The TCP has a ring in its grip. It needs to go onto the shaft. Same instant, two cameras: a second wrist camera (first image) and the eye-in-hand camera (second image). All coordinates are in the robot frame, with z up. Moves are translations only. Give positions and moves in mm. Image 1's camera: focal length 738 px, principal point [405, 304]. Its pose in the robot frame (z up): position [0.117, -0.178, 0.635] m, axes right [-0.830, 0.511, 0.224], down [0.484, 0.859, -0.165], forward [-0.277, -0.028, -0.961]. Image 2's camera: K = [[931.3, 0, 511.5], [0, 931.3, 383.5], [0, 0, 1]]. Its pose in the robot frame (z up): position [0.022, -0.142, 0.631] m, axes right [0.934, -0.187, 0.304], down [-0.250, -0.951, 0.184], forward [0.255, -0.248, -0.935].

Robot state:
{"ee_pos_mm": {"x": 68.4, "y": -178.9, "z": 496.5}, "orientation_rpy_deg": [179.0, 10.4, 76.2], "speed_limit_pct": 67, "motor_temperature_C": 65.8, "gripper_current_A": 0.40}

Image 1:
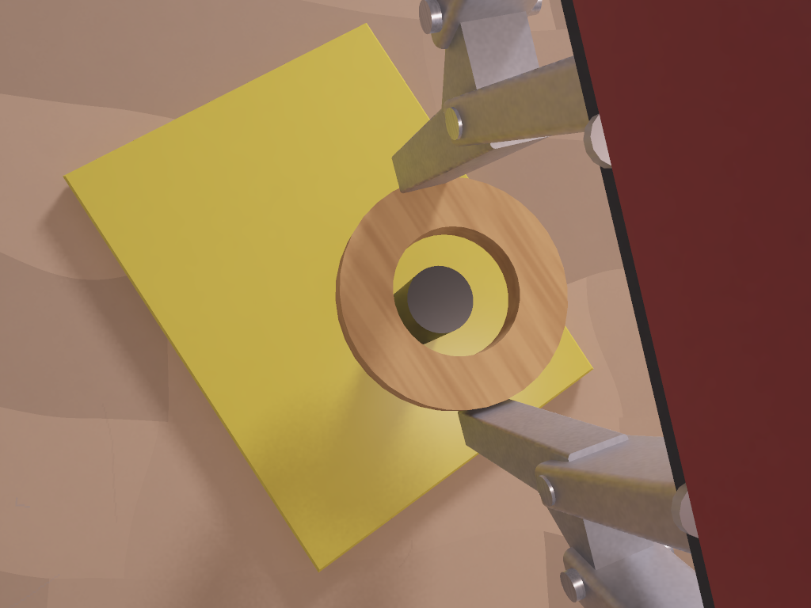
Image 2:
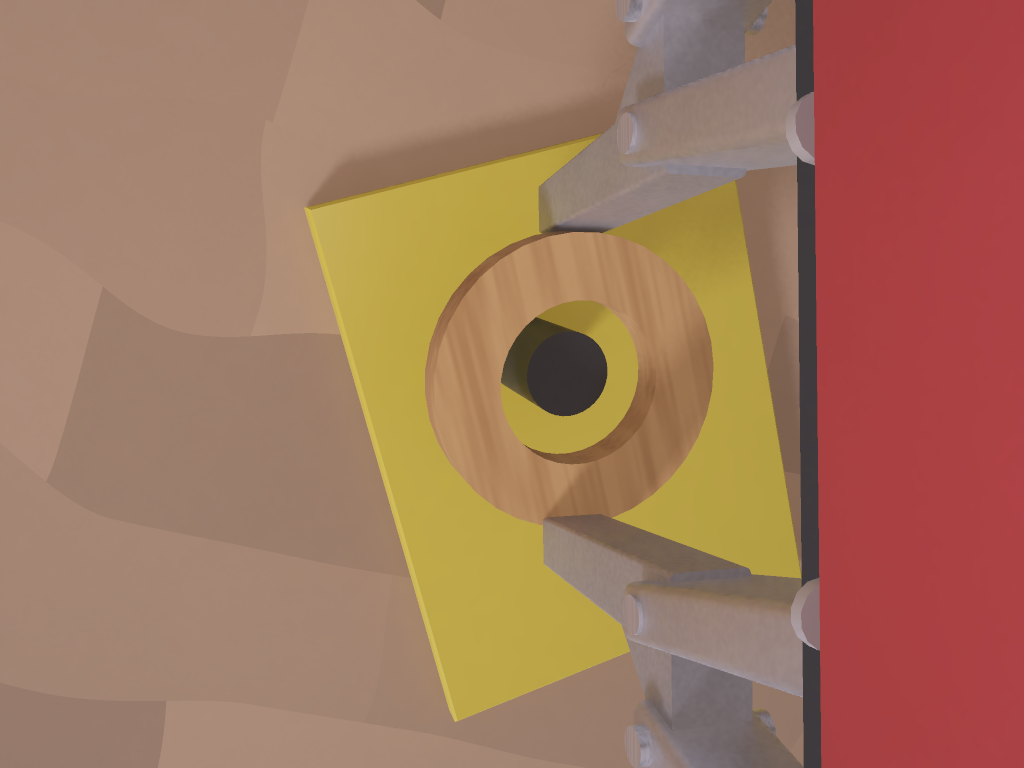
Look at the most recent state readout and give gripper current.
0.40 A
